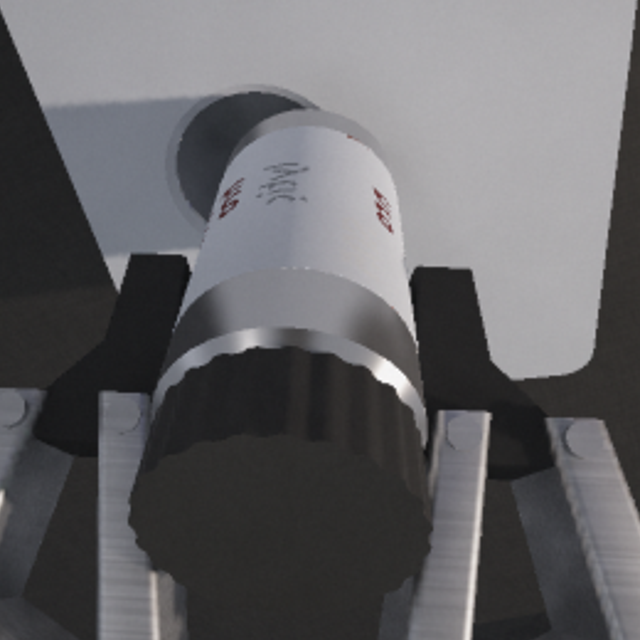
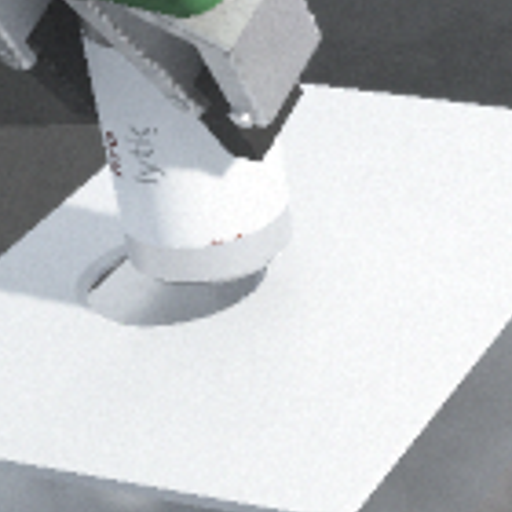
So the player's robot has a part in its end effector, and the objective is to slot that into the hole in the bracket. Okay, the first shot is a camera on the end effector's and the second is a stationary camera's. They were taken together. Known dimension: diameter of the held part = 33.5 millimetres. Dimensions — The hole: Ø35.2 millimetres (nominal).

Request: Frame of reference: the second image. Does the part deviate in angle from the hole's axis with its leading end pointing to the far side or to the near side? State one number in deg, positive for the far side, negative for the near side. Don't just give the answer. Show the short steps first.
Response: If it were straight, the part would be seen about 61° from end-on
It's seen about 63° from end-on
Its tail end leans 63 - 61 = 2° to the far side, so its leading end points to the near side
Answer: -2
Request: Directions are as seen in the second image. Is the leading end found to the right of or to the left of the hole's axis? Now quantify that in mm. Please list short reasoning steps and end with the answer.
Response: Leading end at [213, 249], hole at [171, 276]
Gap along the axis ≈ 8.3 mm
Pushed straight in, it lands at [218, 284]
Its miss has a component of 45.1 px right
Scale that way ≈ 4.95 px/mm
Offset = 45.1 / 4.95 = 9.1 mm
Answer: 9.1 mm right
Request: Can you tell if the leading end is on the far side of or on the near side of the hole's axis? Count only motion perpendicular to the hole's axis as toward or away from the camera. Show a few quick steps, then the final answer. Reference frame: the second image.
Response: The second image: leading end at [213, 249], hole at [171, 276]
The first image: leading end at [309, 187], hole at [257, 176]
Let g be the gap along the axis, d the offset away from the second image's camera, and s the offset to the right in the second image
s ≈ 9.1 mm
In the second image it looks 4.1 mm out along the axis: 0.87 g + 0.49 d = 4.1
In the first image it looks 10.5 mm across the axis (right is positive): -0.81 d + 0.58 s = 10.5
Solving: g = 8.3 mm, d = -6.4 mm
Answer: Near side
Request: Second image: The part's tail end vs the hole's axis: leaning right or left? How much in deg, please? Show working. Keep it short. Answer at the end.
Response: Leading end at [213, 249]
20 mm back along its center line: [196, 162]
If it were straight, that would be at [199, 163]
The difference has a component of 2.7 px left
At about 5.09 px/mm, that's 2.7 / 5.09 = 0.5 mm
Its tail end leans asin(0.5 / 20) = 1° that way, so its leading end points right
Answer: 1 degree left
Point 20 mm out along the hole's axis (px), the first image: [249, 224]
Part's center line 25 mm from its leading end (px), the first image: [302, 256]
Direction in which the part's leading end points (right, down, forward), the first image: [0.08, -0.60, 0.79]
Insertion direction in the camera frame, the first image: [0.05, -0.60, 0.80]
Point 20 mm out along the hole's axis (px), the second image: [157, 192]
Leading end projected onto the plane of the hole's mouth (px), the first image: [309, 168]
